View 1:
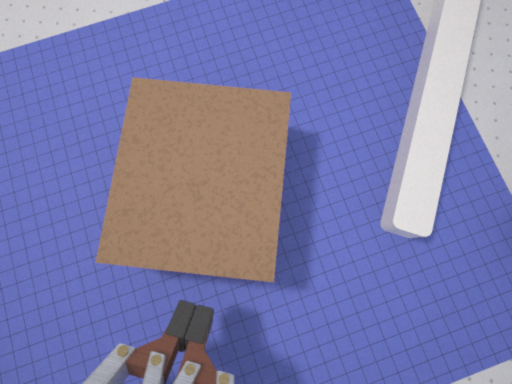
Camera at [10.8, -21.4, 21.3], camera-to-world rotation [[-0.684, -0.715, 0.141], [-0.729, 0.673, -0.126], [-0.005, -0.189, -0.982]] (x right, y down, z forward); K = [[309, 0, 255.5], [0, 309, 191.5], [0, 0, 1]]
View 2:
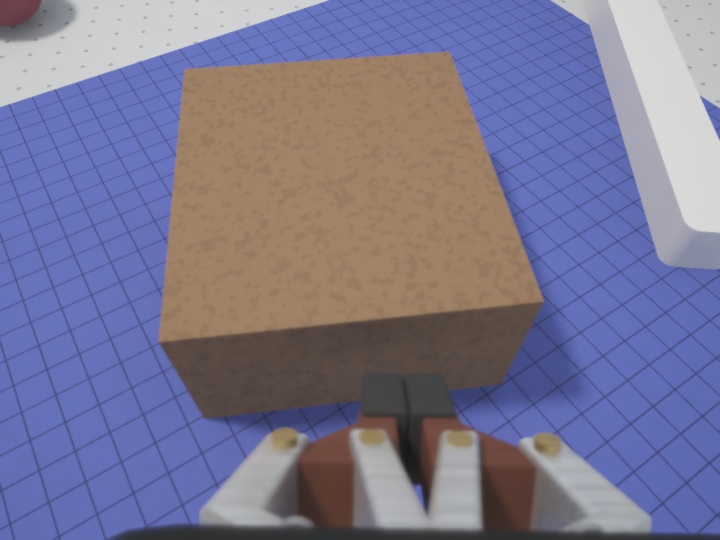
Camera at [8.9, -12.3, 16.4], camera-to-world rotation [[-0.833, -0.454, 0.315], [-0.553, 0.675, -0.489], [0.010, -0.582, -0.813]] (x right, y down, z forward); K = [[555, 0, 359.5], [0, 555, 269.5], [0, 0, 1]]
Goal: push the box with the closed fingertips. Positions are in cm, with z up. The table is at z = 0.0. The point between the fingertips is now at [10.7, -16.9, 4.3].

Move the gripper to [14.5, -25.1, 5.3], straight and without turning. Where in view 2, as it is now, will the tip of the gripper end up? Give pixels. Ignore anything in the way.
[434, 114]

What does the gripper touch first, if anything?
The box

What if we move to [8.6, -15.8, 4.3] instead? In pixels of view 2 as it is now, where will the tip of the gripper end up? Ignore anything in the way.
[459, 503]

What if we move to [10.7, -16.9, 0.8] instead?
[393, 453]

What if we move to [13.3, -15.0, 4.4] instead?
[259, 411]
